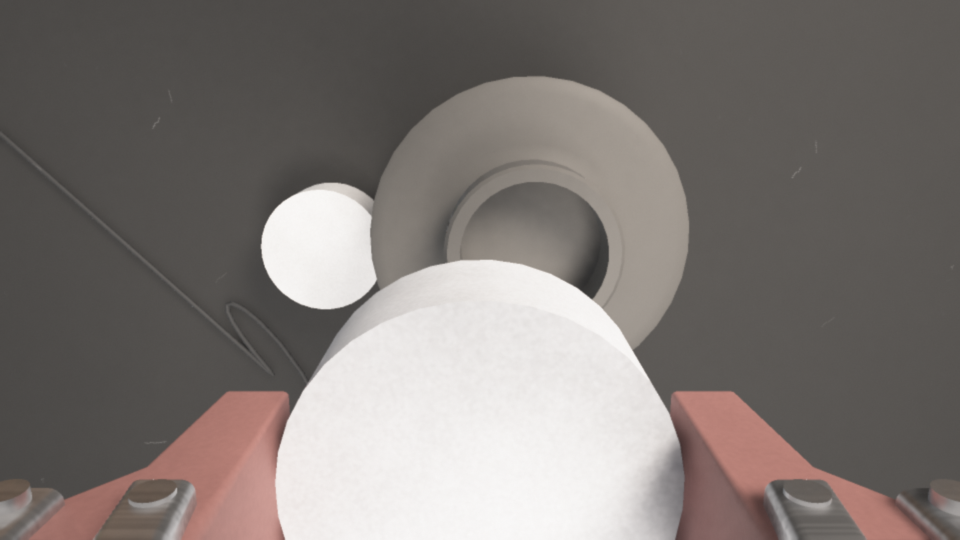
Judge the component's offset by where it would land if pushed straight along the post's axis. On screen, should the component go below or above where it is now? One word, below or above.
above

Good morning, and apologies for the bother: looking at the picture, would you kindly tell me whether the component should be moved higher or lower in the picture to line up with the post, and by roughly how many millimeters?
Higher, by 10.6 mm

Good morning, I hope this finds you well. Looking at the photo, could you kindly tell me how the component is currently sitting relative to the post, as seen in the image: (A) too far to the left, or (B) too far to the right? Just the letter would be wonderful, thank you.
A

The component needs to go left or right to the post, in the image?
Right
